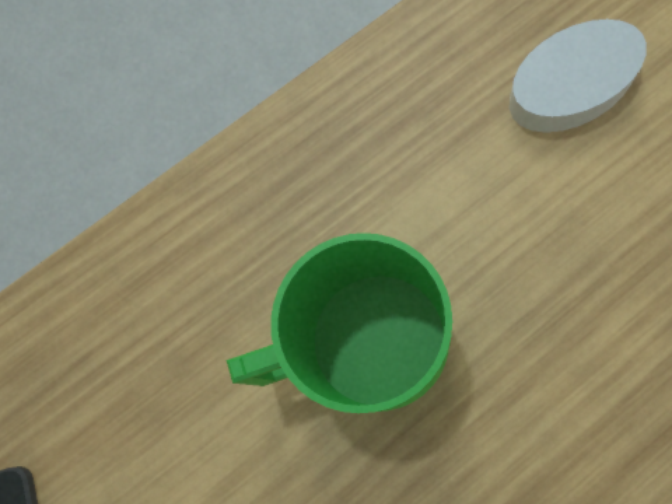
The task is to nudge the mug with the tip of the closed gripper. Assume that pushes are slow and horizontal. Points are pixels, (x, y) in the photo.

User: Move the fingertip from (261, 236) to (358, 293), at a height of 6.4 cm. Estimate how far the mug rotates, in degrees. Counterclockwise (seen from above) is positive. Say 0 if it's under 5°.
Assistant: -20
